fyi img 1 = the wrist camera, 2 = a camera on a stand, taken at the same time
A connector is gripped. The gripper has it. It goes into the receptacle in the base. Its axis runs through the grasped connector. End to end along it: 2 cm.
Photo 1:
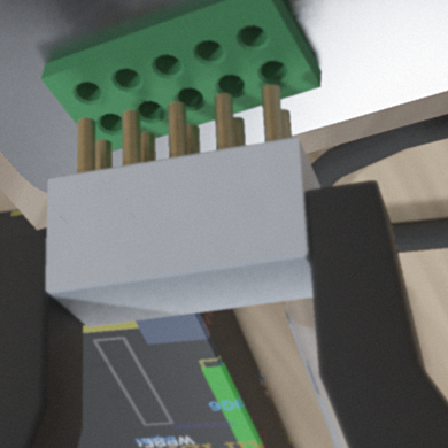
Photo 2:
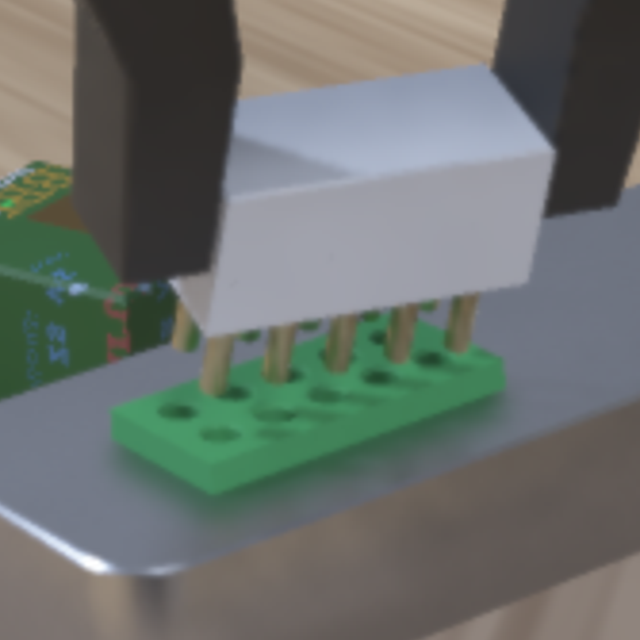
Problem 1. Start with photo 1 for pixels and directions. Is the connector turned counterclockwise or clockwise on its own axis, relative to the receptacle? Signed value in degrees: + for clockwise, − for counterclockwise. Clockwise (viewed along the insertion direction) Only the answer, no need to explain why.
12.2
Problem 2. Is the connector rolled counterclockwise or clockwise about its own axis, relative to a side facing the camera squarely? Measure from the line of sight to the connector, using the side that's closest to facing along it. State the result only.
counterclockwise
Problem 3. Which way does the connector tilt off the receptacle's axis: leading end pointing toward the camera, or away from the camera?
toward
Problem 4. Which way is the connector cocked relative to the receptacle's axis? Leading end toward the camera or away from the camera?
toward
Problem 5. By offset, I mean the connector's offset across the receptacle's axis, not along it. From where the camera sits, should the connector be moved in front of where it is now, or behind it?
in front
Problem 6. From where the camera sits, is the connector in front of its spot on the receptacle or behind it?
behind
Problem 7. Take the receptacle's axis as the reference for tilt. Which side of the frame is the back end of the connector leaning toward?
Right
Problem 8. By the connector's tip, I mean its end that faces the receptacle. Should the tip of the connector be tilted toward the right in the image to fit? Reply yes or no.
yes
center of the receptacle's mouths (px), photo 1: [179, 83]
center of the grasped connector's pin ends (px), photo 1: [183, 117]
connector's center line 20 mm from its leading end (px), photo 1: [189, 291]
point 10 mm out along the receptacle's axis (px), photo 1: [167, 148]
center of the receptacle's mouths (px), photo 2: [308, 383]
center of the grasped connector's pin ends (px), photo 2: [321, 344]
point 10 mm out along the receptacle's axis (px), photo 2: [301, 261]
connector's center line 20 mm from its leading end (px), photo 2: [360, 131]
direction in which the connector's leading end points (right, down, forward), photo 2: [-0.09, 0.86, 0.50]
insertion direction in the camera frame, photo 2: [0.07, 0.97, 0.25]
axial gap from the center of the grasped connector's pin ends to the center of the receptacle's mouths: 3.8 mm
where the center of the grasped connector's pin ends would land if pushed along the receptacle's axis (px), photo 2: [323, 390]
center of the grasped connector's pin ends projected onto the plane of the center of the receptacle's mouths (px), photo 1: [187, 94]
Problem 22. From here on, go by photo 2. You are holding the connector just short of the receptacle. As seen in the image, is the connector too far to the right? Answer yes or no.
Yes
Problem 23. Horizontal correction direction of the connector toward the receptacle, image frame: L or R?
L
